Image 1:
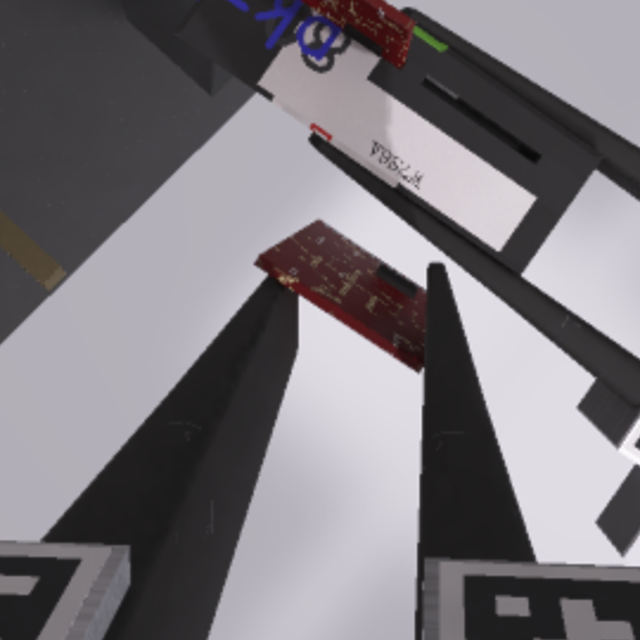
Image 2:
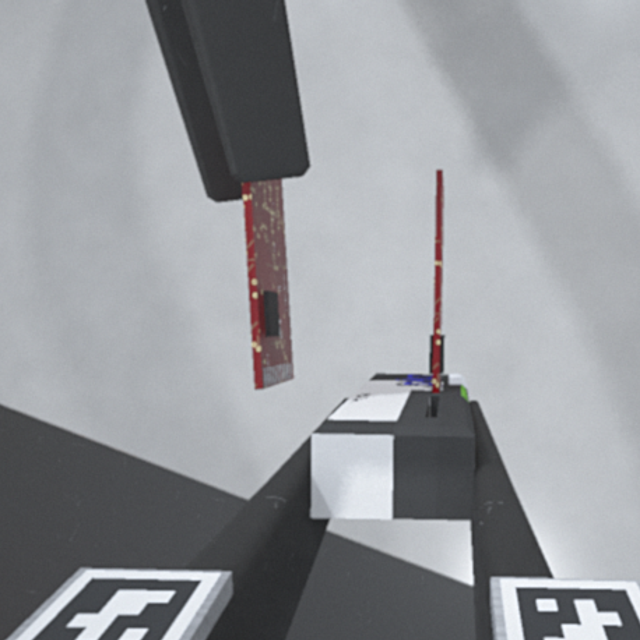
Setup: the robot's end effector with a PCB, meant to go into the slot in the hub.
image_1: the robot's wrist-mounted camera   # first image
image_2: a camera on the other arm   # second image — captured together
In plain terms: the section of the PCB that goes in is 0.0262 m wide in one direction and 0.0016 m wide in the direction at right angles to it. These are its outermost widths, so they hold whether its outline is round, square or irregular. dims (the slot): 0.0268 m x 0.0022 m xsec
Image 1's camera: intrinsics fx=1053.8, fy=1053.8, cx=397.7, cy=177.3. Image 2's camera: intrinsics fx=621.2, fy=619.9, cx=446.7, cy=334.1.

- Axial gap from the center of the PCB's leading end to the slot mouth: 4 mm
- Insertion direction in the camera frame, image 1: [-0.02, -0.01, 1.00]
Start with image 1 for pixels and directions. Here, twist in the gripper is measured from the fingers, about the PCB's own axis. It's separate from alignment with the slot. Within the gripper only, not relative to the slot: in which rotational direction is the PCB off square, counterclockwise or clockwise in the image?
Clockwise
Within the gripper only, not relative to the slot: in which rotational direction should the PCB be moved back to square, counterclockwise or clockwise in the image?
Counterclockwise
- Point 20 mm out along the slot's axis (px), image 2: [434, 309]
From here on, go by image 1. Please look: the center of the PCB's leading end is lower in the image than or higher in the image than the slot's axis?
Lower
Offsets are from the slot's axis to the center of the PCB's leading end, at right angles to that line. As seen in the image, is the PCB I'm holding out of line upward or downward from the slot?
downward
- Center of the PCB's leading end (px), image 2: [276, 384]
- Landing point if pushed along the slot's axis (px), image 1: [375, 259]
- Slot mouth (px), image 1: [481, 120]
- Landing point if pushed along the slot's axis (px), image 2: [276, 401]
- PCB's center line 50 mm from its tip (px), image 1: [346, 303]
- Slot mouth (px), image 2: [433, 405]
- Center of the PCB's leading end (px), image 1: [375, 260]
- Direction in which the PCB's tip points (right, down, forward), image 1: [0.06, -0.04, 1.00]
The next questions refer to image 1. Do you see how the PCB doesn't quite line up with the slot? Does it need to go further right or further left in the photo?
It needs to go further right.
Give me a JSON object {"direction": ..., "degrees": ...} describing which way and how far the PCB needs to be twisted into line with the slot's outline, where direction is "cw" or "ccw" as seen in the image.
{"direction": "cw", "degrees": 2}
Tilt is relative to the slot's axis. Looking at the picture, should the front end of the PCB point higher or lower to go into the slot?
lower
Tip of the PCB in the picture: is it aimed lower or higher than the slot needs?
higher
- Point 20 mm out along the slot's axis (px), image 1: [493, 114]
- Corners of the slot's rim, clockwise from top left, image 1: [427, 74], [542, 155], [535, 165], [420, 84]
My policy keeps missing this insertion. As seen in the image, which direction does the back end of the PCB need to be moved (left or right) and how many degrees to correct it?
Right, 5 degrees
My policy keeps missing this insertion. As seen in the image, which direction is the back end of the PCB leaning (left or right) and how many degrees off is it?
Left, 5 degrees
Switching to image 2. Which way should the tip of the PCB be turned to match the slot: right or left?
Left
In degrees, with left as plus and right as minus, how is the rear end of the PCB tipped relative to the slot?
+4°
